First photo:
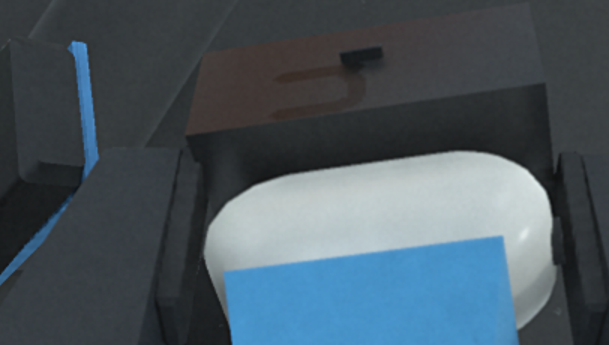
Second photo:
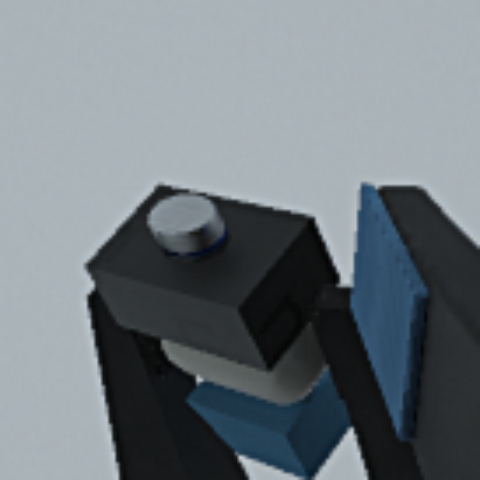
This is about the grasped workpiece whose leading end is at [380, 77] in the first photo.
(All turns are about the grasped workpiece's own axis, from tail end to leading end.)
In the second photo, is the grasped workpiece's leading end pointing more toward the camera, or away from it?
toward
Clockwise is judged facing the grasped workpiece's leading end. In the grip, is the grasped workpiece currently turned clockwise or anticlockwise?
clockwise
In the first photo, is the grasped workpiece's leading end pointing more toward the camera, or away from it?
away
